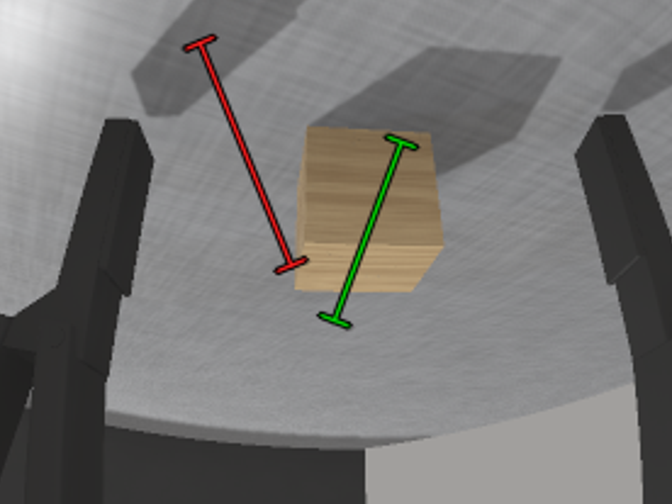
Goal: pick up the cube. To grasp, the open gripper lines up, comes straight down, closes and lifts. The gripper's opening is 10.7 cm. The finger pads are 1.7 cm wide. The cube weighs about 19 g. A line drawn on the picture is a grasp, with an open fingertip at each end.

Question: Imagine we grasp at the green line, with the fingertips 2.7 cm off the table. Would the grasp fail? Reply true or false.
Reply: false
